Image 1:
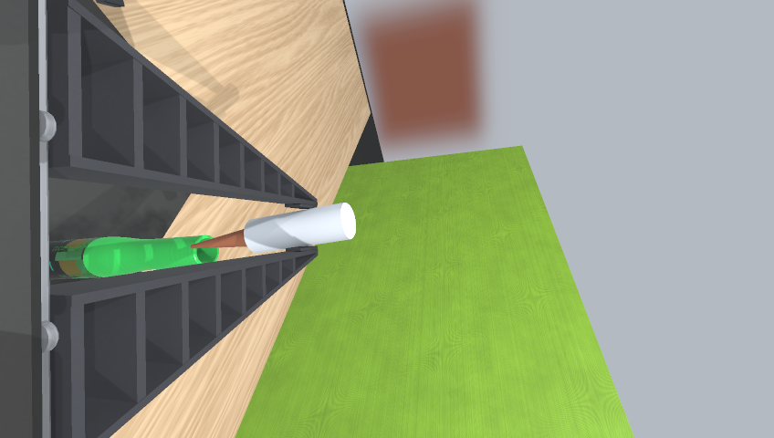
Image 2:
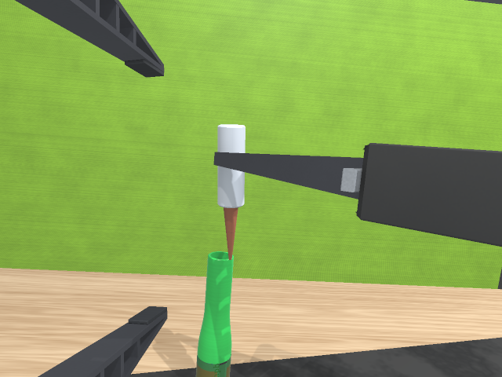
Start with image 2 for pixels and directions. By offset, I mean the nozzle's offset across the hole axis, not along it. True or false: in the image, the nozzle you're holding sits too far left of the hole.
False

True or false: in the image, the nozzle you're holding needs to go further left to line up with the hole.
True

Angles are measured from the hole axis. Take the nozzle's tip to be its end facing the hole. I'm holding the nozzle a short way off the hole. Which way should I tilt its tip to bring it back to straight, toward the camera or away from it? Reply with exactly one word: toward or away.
toward

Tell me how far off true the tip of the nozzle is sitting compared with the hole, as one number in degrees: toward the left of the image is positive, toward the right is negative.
-3°

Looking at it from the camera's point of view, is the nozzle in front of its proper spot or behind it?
front

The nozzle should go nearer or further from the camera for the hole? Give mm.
Further, 11 mm.
